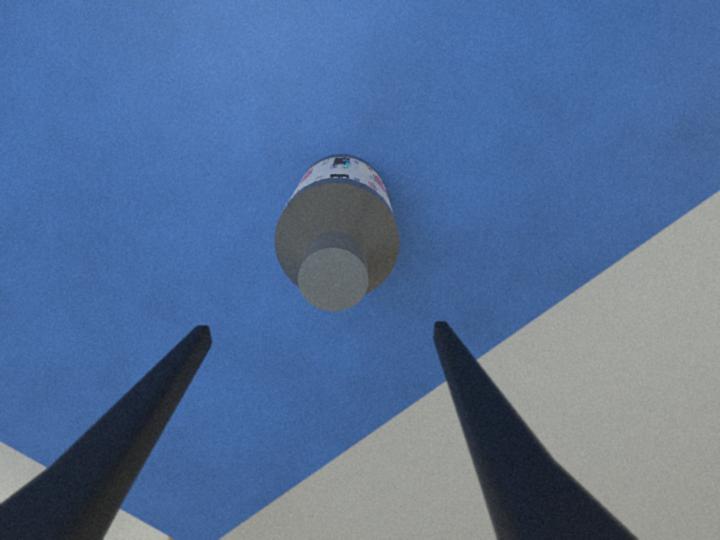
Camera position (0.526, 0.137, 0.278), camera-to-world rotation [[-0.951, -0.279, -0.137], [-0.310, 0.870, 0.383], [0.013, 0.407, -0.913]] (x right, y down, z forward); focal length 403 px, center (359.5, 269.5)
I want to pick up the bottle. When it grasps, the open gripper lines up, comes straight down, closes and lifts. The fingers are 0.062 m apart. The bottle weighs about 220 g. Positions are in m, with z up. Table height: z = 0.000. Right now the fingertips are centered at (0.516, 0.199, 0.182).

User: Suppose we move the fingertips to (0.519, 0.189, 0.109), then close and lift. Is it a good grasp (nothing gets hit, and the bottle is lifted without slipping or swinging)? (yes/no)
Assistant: no

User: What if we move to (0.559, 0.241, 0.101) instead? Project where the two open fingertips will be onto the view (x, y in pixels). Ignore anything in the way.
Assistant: (161, 290) and (287, 288)

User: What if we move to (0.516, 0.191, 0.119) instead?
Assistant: (263, 235) and (412, 233)

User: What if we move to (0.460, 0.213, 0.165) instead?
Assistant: (378, 380) and (555, 377)

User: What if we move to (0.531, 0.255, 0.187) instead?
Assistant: (127, 475) and (324, 472)

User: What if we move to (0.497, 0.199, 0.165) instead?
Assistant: (284, 321) and (476, 317)

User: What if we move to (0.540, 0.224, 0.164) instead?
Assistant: (144, 348) and (328, 344)

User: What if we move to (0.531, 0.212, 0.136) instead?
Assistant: (204, 286) and (363, 283)

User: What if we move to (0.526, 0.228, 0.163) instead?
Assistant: (185, 365) and (364, 362)
